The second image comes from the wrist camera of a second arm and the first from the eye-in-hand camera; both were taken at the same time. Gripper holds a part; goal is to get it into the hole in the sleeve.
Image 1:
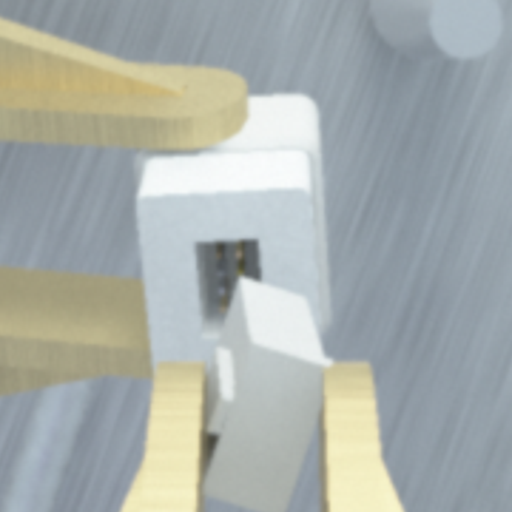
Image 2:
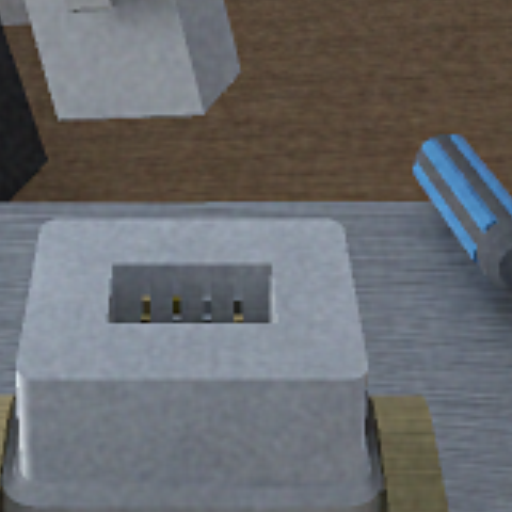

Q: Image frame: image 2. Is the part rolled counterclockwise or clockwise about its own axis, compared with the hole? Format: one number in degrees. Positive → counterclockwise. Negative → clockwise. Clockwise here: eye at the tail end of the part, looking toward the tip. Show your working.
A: Across its tip, its midline runs from (80, 101) to (224, 95)
Matched to the hole, that would run from (71, 115) to (230, 80)
So it's rolled about 24° clockwise
=> -24
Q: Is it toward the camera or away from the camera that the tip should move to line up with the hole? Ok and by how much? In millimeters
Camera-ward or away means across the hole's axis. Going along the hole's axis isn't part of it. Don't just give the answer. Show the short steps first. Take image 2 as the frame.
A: Image 2: tip at (150, 98), hole at (192, 292)
Image 1: tip at (252, 343), hole at (230, 289)
Let g be the gap along the axis, d the offset away from image 2's camera, and s the offset to the right in image 2
s ≈ -3.2 mm
In image 2 it looks 14.7 mm out along the axis: 0.81 g + 0.59 d + 0.01 s = 14.7
In image 1 it looks 2.8 mm across the axis (right is positive): 0.99 d + 0.16 s = 2.8
Solving: g = 15.8 mm, d = 3.3 mm
=> toward, 3.3 mm
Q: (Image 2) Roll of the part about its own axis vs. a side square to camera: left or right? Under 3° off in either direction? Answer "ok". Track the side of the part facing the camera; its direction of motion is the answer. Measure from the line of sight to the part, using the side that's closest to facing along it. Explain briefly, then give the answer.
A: Across its tip, its midline runs from (80, 101) to (224, 95)
Square to the camera, that would run from (71, 120) to (229, 76)
So it's rolled about 32° left
=> left
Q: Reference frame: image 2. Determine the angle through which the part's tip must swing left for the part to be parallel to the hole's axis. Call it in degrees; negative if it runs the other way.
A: 13
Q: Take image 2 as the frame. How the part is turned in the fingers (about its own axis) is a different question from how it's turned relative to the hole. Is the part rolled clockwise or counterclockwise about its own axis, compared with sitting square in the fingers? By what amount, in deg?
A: clockwise, 19°
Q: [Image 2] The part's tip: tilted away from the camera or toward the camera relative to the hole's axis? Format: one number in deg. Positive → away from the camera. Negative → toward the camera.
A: -6
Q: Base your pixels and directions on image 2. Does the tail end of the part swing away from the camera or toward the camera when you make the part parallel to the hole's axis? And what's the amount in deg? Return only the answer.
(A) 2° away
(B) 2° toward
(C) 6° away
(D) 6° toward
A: D
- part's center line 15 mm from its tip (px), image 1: (262, 401)
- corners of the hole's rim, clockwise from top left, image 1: (194, 242), (258, 238), (266, 335), (203, 338)
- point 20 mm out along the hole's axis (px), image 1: (222, 395)
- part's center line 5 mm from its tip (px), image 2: (135, 40)
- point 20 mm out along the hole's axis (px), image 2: (192, 70)
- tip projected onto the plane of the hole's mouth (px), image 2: (152, 267)
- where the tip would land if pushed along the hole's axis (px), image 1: (256, 263)
